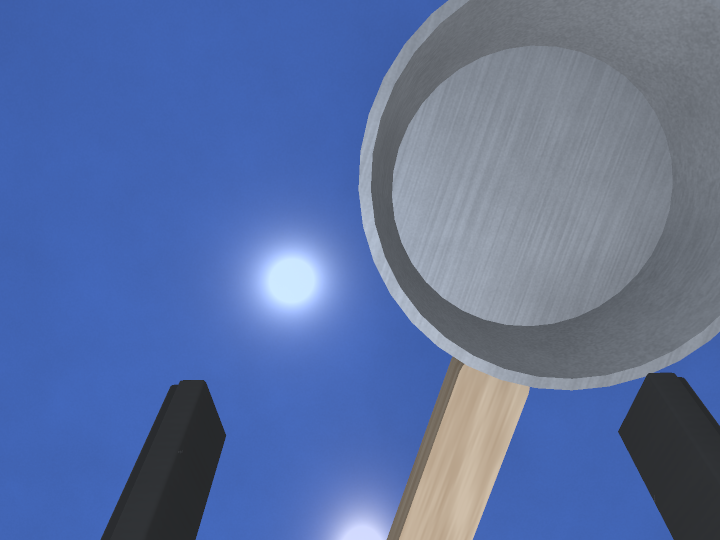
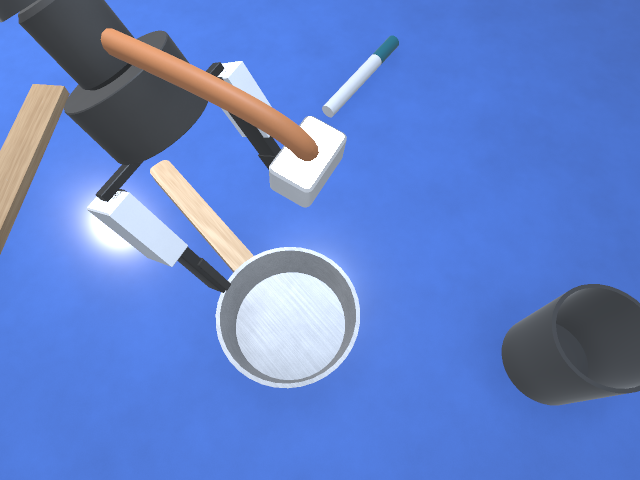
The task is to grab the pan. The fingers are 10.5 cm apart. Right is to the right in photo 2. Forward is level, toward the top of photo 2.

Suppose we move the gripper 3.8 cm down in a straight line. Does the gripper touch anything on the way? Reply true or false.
true
